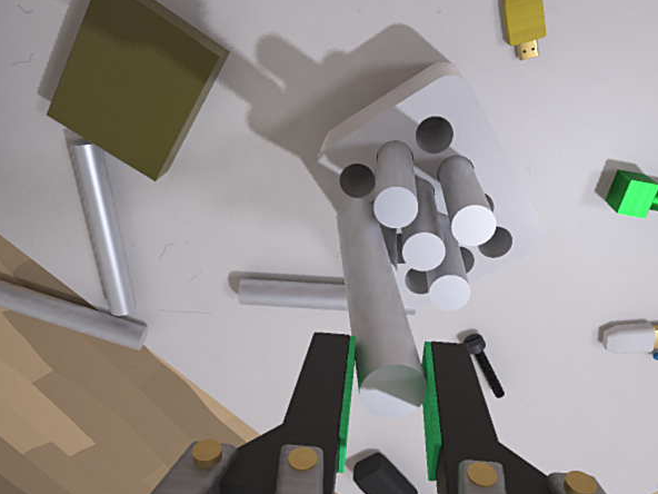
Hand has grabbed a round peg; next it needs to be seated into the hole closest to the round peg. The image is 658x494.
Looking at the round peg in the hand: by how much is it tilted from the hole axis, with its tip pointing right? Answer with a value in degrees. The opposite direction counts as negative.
-8
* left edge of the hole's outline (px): (339, 178)
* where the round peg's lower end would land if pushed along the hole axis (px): (361, 181)
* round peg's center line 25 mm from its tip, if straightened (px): (351, 247)
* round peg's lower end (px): (356, 217)
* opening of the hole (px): (357, 181)
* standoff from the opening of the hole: 39.9 mm
